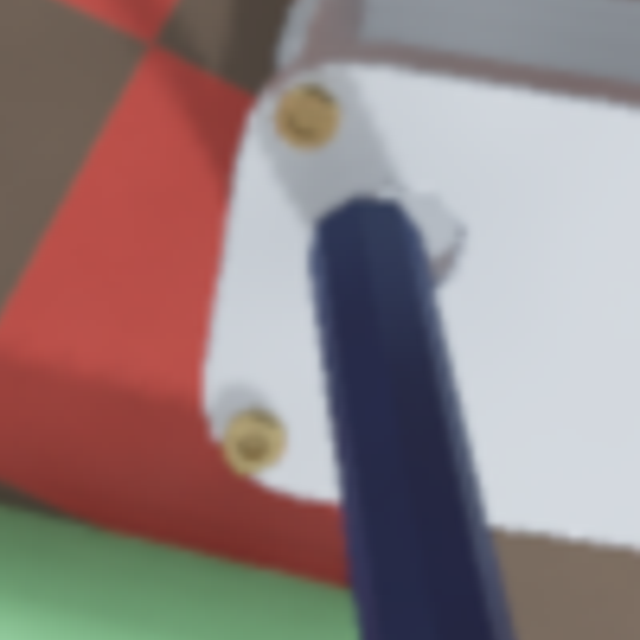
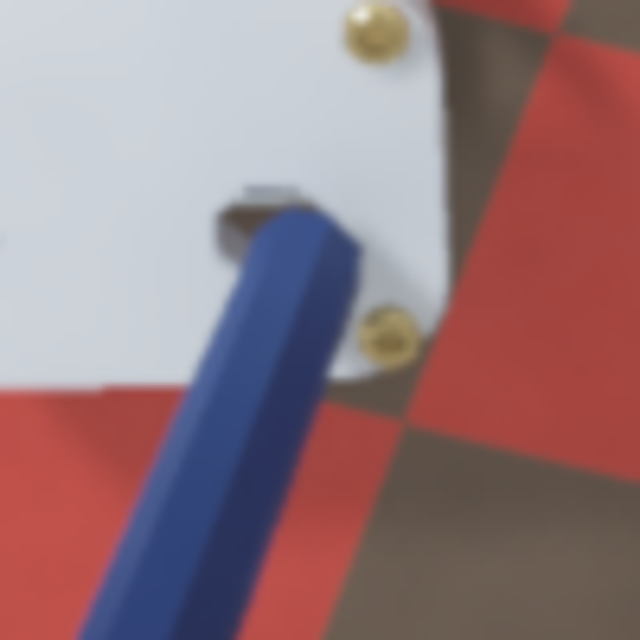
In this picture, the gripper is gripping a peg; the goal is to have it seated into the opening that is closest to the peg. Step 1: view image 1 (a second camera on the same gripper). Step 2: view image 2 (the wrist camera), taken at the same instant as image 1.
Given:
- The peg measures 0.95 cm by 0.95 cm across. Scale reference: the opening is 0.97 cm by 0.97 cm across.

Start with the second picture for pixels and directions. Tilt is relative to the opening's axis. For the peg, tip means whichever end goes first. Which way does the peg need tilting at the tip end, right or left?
Left
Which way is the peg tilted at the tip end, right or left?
Right
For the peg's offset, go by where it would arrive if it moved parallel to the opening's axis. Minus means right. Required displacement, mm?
3.3 mm
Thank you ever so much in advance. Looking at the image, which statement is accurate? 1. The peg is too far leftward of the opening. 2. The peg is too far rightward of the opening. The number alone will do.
2
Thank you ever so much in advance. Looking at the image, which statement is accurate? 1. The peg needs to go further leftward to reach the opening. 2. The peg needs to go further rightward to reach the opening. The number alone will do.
1
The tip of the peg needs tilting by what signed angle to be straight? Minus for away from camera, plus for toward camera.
+5°
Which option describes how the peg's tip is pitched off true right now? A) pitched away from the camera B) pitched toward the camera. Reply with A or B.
A
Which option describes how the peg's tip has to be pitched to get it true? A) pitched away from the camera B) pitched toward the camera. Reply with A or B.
B
